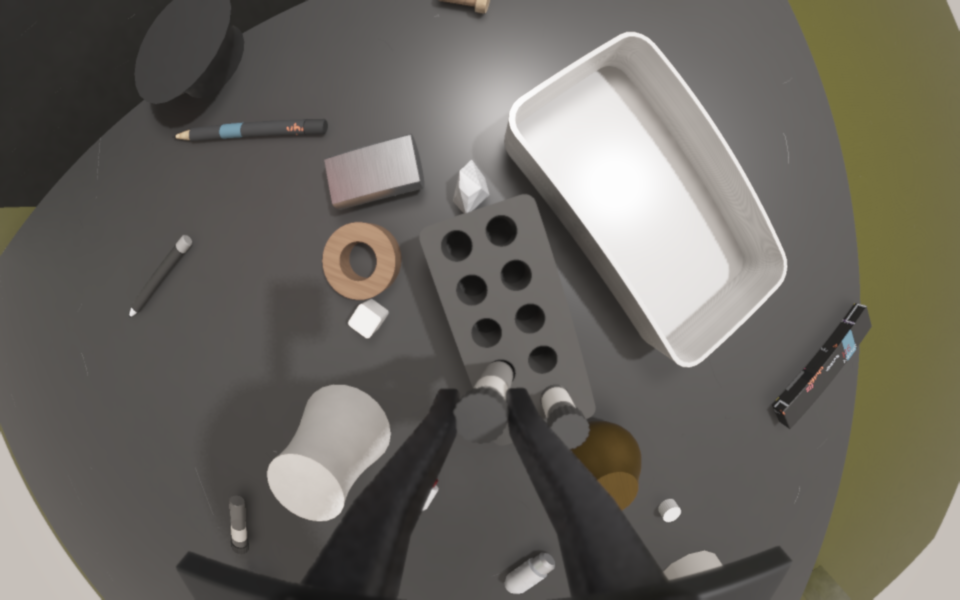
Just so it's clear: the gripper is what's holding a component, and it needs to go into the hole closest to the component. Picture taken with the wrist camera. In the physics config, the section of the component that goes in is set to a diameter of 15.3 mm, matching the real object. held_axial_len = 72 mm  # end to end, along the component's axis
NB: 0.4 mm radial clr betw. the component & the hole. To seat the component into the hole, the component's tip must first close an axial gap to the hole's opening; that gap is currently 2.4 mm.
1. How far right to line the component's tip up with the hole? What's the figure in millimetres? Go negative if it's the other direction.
1.3
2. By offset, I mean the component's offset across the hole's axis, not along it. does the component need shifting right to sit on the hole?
yes
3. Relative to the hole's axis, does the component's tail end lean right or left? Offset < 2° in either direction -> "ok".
left
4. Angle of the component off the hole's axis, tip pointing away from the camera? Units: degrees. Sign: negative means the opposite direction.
9.0
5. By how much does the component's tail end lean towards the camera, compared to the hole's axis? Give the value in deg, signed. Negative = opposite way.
9.0
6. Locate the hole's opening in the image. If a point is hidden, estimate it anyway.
[500, 373]
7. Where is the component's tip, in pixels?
[498, 375]
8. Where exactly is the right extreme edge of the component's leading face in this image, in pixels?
[511, 373]
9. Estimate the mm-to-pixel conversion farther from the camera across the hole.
1.7
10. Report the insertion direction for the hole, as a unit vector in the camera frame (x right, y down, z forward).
[0.00, -0.17, 0.99]
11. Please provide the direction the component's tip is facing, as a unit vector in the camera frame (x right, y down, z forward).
[0.14, -0.03, 0.99]
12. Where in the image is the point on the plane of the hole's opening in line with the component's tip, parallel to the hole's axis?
[498, 373]
